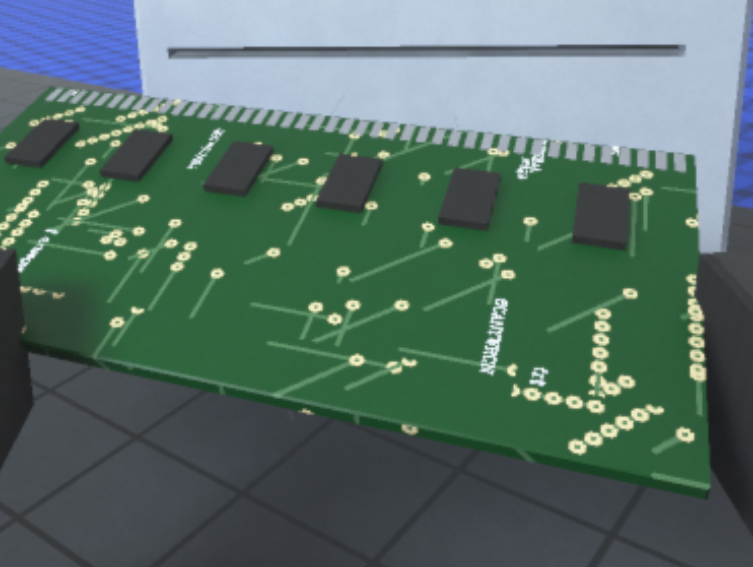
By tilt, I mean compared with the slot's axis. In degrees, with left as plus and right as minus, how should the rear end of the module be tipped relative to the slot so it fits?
-8°
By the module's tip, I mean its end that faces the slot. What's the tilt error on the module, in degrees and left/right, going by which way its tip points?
8° right
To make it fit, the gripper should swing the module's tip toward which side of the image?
Left
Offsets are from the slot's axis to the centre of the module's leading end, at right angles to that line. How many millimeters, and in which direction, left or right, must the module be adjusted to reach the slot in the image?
7 mm, right
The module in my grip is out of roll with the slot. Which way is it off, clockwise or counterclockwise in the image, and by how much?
Clockwise, by 2°.
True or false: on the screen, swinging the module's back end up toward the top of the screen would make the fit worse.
False
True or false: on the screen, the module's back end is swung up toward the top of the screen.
False
